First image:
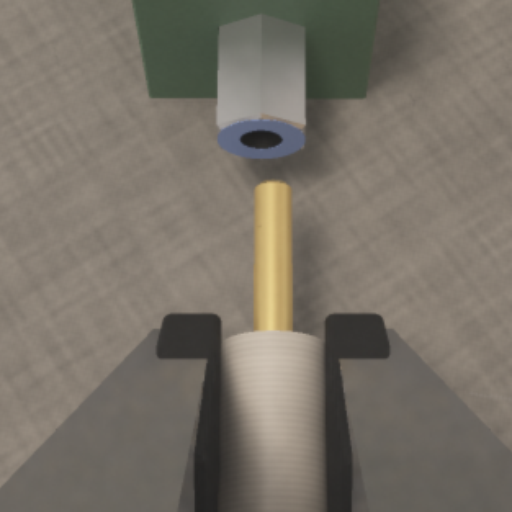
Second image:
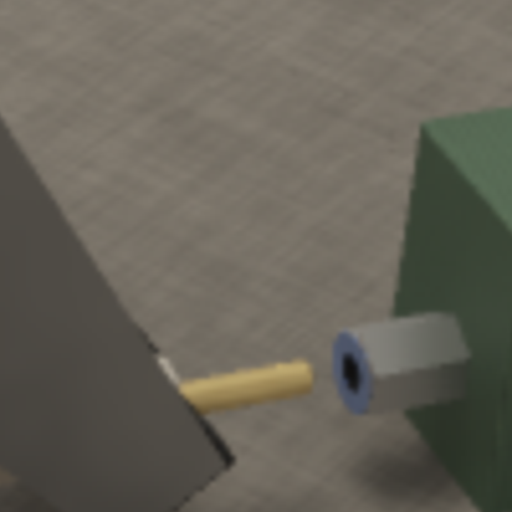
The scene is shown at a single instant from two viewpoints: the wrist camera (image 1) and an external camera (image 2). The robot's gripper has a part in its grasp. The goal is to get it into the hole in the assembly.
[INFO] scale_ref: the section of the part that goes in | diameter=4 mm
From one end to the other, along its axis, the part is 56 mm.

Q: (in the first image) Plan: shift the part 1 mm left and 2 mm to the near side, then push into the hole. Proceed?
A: No. That move goes the wrong way. Shift the part 1 mm left and 2 mm to the far side. Then guide it straight in.
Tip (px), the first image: [273, 184]
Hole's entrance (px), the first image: [261, 139]
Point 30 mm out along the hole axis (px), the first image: [259, 406]
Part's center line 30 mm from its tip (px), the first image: [273, 465]
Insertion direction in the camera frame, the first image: [0.00, -0.92, 0.40]
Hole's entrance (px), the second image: [351, 372]
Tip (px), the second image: [309, 376]
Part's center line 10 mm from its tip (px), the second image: [230, 391]
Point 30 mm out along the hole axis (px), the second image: [112, 417]
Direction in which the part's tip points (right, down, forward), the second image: [0.91, -0.13, 0.38]
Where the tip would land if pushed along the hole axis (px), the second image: [358, 367]
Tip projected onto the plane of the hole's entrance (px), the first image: [273, 132]
